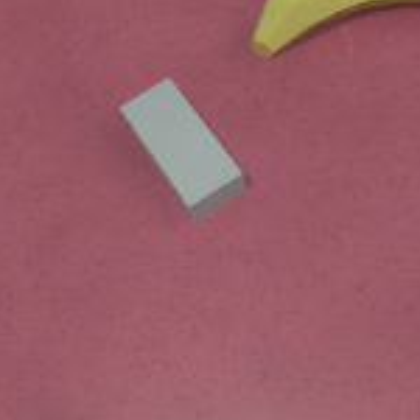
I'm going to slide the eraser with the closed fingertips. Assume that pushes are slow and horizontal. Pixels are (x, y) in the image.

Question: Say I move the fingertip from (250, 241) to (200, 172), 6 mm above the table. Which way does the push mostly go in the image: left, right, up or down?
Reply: up

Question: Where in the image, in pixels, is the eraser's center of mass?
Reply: (181, 147)

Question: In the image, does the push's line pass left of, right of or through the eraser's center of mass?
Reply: Through it

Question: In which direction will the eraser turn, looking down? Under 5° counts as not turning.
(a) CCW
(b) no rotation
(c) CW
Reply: b
